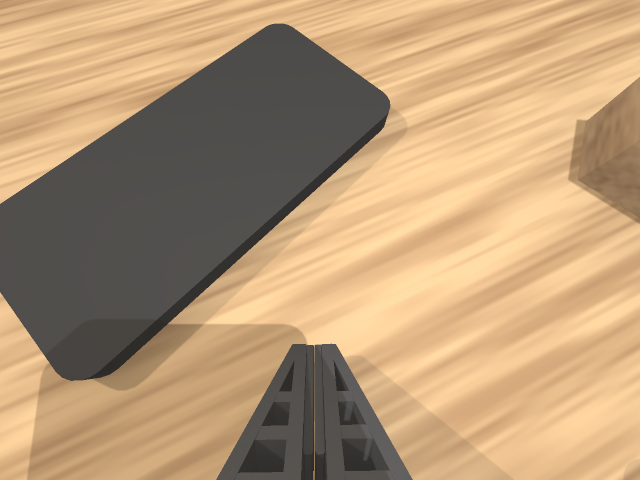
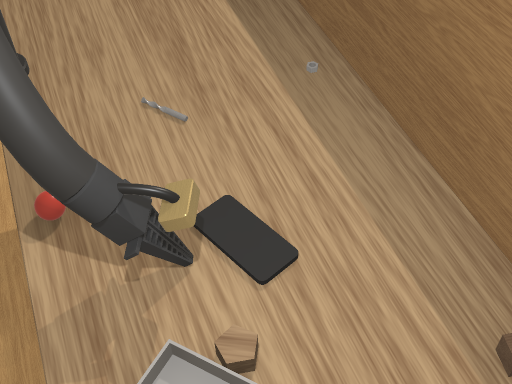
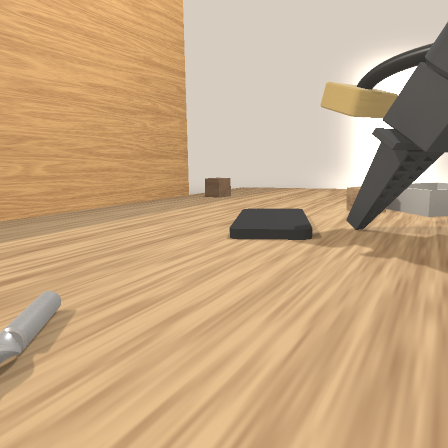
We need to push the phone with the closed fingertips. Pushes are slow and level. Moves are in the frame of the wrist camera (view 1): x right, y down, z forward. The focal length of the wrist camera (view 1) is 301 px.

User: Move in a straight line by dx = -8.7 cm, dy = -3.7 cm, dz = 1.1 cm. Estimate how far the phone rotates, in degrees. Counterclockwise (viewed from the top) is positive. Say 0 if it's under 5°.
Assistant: -31
